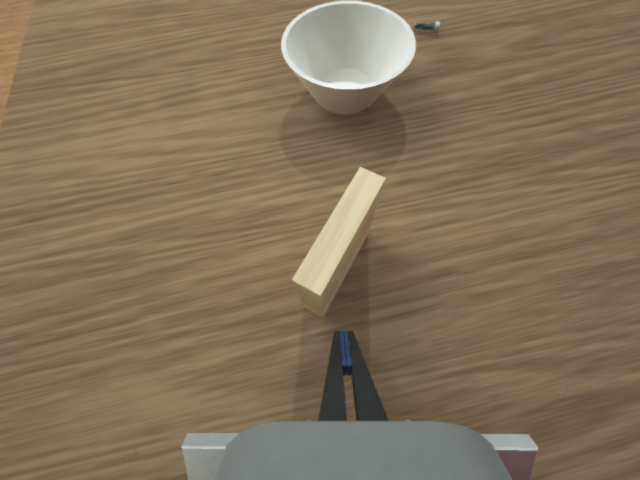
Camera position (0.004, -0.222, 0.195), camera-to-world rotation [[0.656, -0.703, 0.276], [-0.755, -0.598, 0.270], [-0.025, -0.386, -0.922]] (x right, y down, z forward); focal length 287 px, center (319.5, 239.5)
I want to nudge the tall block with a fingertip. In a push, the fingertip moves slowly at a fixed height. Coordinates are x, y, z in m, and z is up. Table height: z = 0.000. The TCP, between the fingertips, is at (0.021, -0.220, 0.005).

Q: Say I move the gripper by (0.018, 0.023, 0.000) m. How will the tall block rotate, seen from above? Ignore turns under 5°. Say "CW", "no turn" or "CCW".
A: CW

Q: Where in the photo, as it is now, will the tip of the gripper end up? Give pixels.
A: (333, 289)
